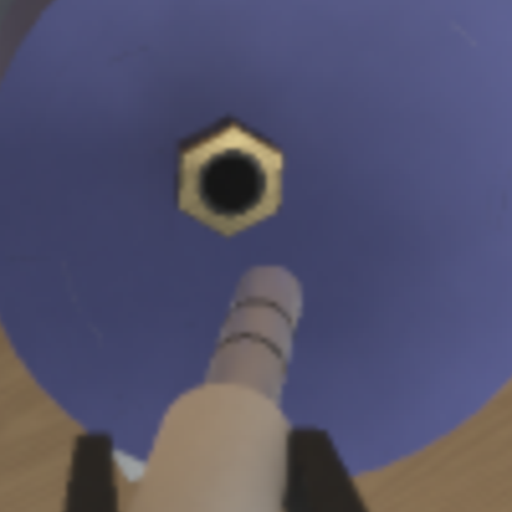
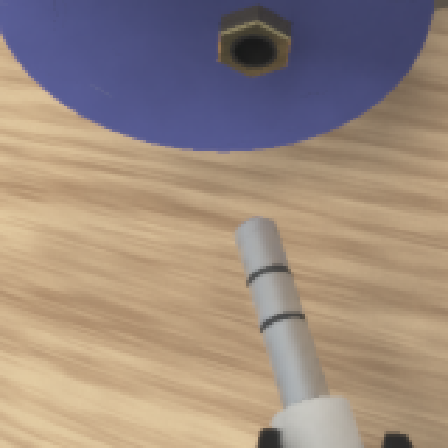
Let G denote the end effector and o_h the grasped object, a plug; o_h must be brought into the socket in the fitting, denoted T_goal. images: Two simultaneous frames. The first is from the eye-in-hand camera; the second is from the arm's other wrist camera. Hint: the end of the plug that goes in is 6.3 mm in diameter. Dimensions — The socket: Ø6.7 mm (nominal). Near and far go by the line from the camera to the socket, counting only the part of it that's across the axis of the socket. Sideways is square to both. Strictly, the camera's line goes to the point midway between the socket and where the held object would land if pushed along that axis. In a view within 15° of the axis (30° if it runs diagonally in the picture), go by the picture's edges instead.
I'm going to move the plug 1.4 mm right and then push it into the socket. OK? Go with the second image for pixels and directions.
Not yet. That move goes the wrong way. Tilt the plug's tail end 16 degrees left, pivoting on its tip. Move the plug 1.4 mm left. Then push it straight in.
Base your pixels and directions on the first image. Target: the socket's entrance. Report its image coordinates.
(231, 182)
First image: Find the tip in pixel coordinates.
(269, 292)
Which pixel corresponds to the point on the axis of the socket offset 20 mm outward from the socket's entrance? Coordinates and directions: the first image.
(258, 239)
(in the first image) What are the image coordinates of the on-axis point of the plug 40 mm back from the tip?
(206, 509)
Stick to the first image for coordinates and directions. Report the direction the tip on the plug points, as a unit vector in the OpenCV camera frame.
[0.23, -0.40, 0.89]
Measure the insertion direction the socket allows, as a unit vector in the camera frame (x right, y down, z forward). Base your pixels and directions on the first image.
[-0.04, -0.37, 0.93]
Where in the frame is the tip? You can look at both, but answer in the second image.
(253, 226)
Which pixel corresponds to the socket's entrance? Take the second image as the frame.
(253, 51)
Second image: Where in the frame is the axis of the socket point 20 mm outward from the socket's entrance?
(248, 141)
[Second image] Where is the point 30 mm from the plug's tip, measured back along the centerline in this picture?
(310, 414)
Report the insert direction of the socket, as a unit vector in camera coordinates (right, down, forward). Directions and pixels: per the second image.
[0.02, -0.83, 0.56]
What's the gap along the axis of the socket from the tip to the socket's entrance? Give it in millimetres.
35.6 mm
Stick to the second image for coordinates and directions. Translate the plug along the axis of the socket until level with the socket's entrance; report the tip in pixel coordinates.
(261, 53)
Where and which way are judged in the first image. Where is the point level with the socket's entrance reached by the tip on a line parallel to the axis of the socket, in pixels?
(219, 180)
